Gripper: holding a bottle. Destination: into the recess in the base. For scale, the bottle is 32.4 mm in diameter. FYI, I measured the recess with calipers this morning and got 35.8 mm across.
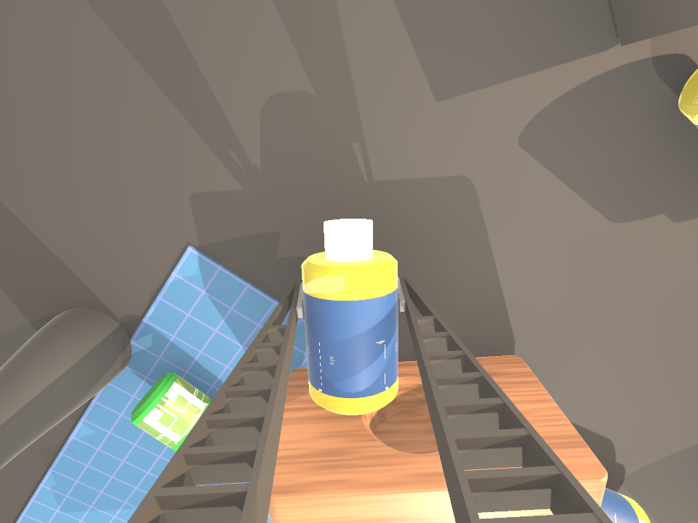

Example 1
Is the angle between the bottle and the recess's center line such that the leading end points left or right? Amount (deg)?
left, 1°
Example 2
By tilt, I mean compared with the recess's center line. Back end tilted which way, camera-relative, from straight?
Away from the camera.
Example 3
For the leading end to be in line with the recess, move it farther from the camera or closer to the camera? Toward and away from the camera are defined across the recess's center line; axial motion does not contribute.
farther
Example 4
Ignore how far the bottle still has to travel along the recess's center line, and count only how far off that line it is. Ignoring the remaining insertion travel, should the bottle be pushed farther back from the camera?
Yes.
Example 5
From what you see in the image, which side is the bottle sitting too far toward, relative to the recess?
The left
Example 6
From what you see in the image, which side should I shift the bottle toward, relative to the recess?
The right
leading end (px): (353, 391)
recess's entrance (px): (413, 410)
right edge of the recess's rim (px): (462, 409)
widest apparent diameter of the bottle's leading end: 77 px
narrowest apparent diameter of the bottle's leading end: 43 px
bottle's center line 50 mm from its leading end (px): (349, 258)
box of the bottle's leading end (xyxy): [315, 372, 392, 415]
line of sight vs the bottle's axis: 58°
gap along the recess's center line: 10.2 mm
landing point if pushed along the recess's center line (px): (355, 413)
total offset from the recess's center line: 22.1 mm
